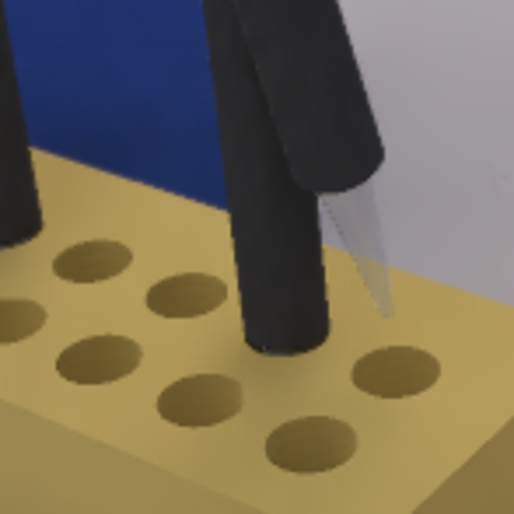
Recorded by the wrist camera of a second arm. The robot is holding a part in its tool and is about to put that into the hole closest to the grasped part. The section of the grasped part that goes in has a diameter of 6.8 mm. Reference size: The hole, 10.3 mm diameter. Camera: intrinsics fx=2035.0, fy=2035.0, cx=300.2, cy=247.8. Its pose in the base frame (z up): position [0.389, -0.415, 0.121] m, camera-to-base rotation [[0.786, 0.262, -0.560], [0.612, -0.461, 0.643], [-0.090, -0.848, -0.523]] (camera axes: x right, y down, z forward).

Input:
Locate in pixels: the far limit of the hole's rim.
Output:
[393, 346]
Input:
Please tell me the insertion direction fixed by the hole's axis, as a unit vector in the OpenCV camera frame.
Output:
[0.09, 0.85, 0.52]
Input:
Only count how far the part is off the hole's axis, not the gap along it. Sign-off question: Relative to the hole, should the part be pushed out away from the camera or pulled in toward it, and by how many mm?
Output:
In toward the camera, 1.7 mm
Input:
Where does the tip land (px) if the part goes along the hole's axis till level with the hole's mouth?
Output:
[392, 363]
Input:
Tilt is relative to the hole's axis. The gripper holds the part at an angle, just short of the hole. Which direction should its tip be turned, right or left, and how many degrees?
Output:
Left, 11.0 degrees
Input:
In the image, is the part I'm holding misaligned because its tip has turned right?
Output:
Yes
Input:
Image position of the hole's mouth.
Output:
[395, 371]
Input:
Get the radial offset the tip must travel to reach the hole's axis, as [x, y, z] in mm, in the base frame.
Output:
[1.3, -1.1, 0.0]
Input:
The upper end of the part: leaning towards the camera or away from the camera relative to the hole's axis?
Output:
towards
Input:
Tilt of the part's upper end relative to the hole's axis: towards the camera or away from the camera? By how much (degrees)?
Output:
towards, 2.7°
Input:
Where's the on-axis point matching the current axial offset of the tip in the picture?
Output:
[392, 323]
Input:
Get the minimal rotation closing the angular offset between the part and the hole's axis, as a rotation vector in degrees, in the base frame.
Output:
[-9, 7, 0]
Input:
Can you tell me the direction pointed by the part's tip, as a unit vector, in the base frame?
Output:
[0.12, 0.15, -0.98]
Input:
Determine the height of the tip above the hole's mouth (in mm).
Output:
6.7 mm
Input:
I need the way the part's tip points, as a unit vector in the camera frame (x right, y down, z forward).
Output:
[0.28, 0.79, 0.54]
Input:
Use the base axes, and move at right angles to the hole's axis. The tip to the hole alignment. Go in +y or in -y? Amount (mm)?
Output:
-y, 1.1 mm
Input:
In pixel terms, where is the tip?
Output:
[388, 315]
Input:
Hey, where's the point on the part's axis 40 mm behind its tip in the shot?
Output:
[289, 12]
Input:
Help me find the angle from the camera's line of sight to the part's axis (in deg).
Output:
54.5°
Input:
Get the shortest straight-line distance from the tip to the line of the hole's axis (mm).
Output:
1.7 mm
